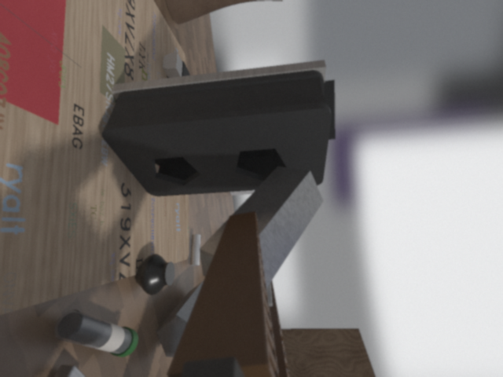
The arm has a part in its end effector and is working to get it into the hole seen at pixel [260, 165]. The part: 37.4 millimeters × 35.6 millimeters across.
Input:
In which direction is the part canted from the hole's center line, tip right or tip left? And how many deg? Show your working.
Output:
Tip at [297, 187]
30 mm back along its center line: [275, 215]
If it were straight, that would be at [301, 227]
The difference has a component of 25.0 px left
At about 1.64 px/mm, that's 25.0 / 1.64 = 15.2 mm
Its back end leans asin(15.2 / 30) = 30° that way, so its tip points right
Answer: Right, 30°

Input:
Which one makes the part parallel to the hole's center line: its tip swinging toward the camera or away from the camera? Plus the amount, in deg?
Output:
Toward, 18°

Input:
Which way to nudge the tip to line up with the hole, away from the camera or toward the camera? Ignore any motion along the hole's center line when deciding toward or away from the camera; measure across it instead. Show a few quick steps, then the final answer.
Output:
Tip at [297, 187], hole at [260, 165]
Gap along the axis ≈ 17.4 mm
Pushed straight in, it lands at [295, 167]
Its miss has a component of 4.3 px away from the camera
Scale that way ≈ 0.88 px/mm
Offset = 4.3 / 0.88 = 4.9 mm
Answer: Toward

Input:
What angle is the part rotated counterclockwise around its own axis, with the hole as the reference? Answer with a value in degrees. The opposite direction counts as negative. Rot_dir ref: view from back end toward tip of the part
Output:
11

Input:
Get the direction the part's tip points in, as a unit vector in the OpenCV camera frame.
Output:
[0.54, -0.56, 0.63]
